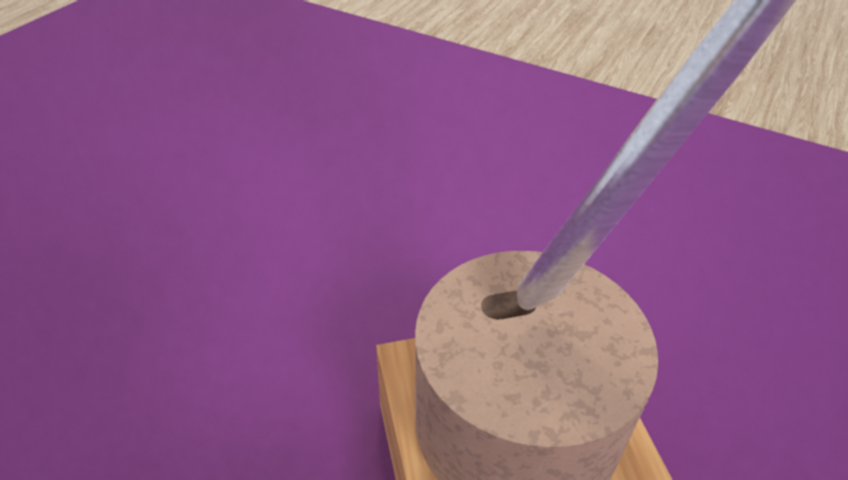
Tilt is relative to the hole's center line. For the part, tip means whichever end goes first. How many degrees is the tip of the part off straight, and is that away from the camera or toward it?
8°, toward the camera
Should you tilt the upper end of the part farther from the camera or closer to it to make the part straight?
closer
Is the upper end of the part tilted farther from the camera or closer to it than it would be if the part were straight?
farther
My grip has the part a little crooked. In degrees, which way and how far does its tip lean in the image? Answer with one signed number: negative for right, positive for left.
21°
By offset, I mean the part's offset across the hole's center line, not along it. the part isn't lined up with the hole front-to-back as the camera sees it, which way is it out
forward, toward the camera
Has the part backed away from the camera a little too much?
No
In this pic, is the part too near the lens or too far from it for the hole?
Too near
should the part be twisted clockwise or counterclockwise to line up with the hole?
clockwise
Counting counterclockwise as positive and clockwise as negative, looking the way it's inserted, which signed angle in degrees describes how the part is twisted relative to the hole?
22°
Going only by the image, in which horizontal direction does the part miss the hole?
Rightward
